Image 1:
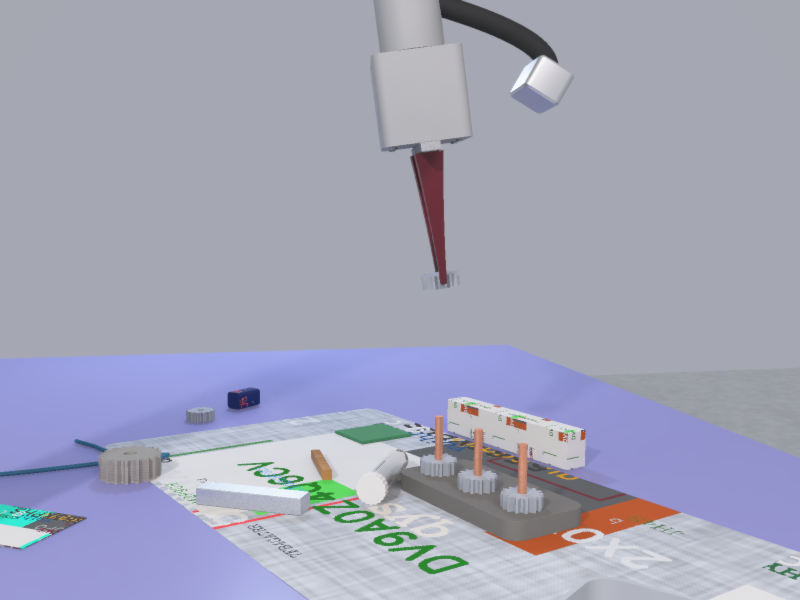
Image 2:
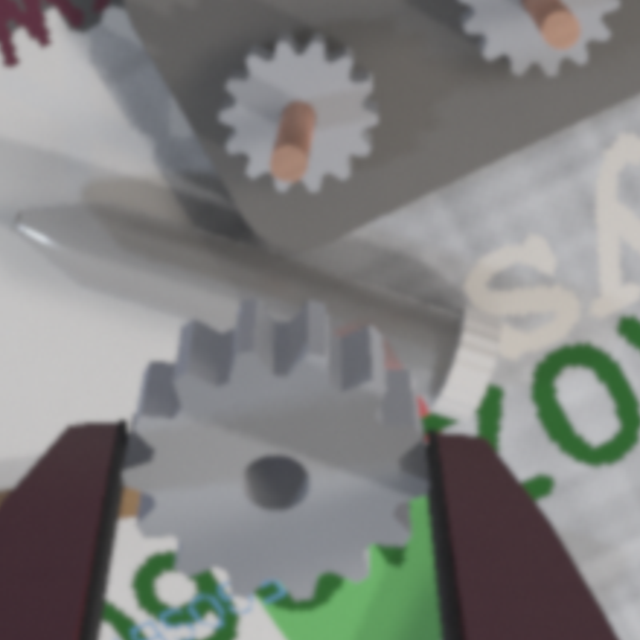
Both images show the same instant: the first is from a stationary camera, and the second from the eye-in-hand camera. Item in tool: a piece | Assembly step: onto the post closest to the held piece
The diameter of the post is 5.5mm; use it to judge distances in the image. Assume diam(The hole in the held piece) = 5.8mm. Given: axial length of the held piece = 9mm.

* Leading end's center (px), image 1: [441, 286]
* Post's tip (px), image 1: [439, 416]
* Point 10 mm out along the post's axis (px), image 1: [439, 401]
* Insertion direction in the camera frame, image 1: [-0.01, 1.00, 0.09]
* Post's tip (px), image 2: [288, 164]
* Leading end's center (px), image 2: [277, 424]
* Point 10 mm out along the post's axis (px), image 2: [284, 182]
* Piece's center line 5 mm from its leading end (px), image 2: [276, 456]
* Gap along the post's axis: 90.2 mm
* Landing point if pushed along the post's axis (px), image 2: [314, 165]
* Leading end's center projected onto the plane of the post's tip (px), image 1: [439, 417]
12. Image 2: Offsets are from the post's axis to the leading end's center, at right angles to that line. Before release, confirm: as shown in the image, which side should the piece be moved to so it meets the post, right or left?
Left
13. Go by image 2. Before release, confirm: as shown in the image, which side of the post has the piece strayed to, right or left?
Right
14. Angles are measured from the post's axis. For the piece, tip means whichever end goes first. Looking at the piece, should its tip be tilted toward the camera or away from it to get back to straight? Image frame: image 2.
away
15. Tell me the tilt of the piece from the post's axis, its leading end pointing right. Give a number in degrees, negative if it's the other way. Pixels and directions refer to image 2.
-3
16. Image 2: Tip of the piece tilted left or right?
Left
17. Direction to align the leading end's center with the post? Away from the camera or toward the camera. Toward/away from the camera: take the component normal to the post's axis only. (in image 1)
Away
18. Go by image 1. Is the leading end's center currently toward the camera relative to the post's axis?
Yes
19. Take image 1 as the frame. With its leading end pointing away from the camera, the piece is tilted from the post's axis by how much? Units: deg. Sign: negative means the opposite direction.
+3
